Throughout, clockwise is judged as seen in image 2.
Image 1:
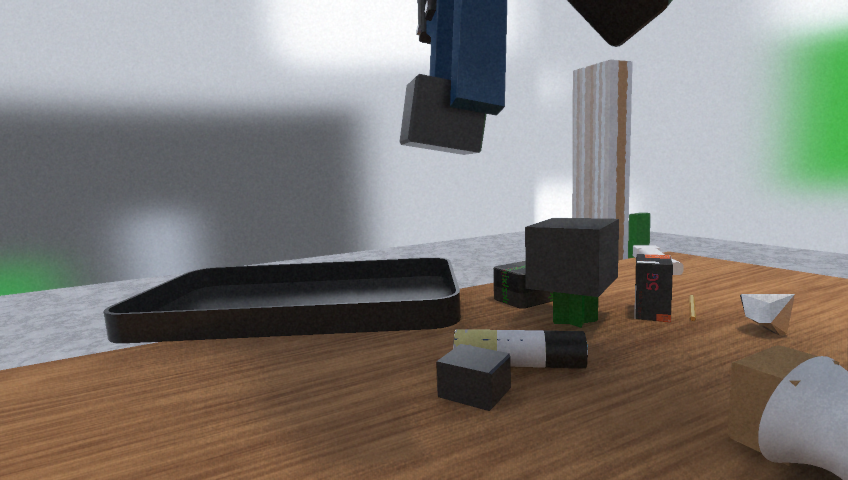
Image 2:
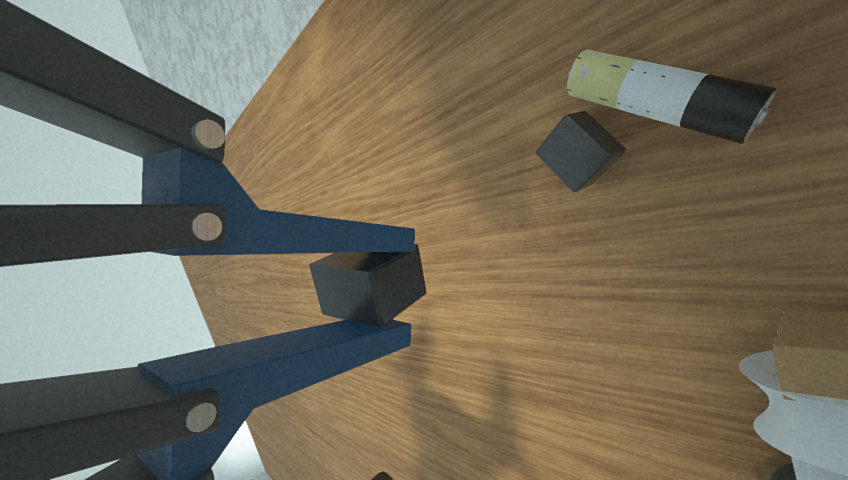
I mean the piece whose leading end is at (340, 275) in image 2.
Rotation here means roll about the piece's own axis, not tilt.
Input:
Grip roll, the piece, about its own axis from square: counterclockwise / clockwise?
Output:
Counterclockwise
